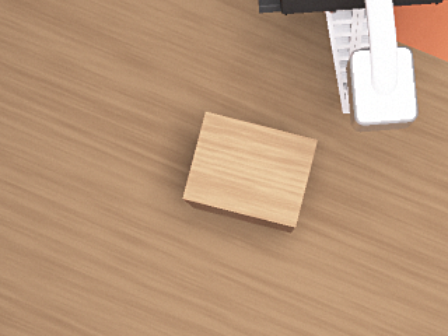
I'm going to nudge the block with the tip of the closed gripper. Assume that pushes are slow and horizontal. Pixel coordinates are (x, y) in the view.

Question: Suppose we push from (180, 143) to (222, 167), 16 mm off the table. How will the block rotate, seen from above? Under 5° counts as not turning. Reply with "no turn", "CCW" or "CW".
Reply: no turn
